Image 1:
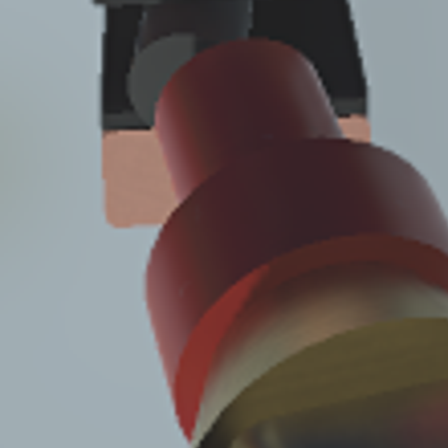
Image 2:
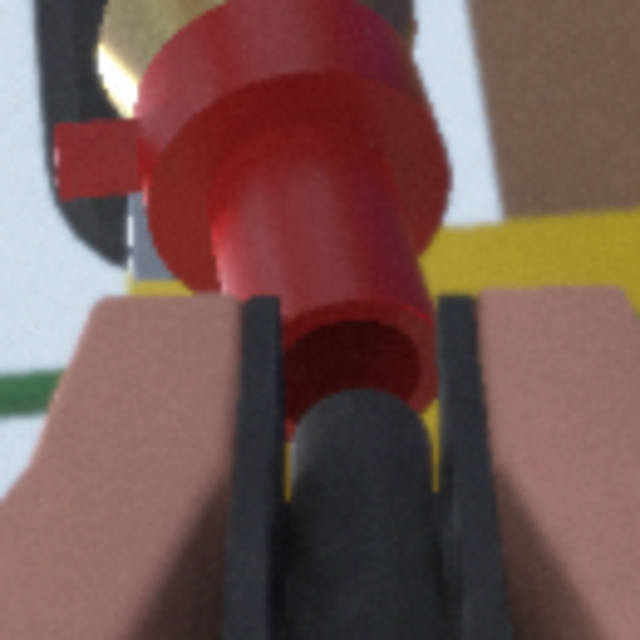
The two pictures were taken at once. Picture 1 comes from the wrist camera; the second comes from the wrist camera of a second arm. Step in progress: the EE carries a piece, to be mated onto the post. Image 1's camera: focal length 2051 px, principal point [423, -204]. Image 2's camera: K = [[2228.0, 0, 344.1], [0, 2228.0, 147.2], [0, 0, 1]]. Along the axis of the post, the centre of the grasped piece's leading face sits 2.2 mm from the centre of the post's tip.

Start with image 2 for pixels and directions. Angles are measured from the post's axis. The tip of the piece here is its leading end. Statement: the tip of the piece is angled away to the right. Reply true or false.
true

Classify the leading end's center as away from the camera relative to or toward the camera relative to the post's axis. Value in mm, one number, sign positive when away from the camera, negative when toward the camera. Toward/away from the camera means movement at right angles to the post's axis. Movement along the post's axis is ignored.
-5

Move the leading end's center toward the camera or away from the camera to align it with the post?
away

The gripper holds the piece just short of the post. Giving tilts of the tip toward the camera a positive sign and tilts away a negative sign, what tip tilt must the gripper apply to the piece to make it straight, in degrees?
+15.7°

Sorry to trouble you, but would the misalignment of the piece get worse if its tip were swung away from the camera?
Yes
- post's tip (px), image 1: [185, 86]
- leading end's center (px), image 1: [238, 107]
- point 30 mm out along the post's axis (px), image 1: [151, 281]
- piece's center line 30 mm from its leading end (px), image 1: [331, 354]
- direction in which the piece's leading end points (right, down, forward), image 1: [-0.30, -0.46, 0.84]
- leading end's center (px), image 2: [347, 377]
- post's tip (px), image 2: [362, 453]
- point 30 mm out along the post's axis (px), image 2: [358, 271]
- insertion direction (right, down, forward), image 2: [0.00, 0.36, -0.93]
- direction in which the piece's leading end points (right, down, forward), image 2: [0.17, 0.59, -0.79]
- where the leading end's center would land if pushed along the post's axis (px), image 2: [347, 392]
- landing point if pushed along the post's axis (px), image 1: [239, 95]

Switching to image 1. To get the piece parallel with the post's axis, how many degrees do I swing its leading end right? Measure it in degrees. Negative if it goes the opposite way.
+16.9
